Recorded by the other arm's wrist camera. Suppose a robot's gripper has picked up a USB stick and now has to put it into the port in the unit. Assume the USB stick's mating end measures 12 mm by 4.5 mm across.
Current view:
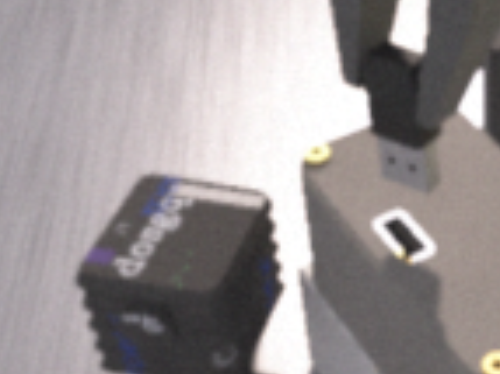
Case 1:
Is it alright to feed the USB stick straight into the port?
Not yet. Swing the USB stick's tail end 3° to the right and 6° nearer to the camera, pivoting on its tip. Turn it 22° clockwise, as seen from its tail end. Move the USB stick 2 mm to the left and 4 mm nearer to the camera. Then push it straight in.
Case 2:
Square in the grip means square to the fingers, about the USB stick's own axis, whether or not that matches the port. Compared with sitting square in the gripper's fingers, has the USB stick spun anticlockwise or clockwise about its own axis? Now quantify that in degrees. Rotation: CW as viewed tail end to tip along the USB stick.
0°
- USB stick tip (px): [411, 180]
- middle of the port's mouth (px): [404, 236]
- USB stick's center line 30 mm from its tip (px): [397, 56]
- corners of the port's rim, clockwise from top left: [377, 223], [399, 213], [430, 249], [408, 259]
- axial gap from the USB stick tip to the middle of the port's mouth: 12 mm
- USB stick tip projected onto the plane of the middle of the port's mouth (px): [413, 221]
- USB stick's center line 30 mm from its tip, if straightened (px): [405, 65]
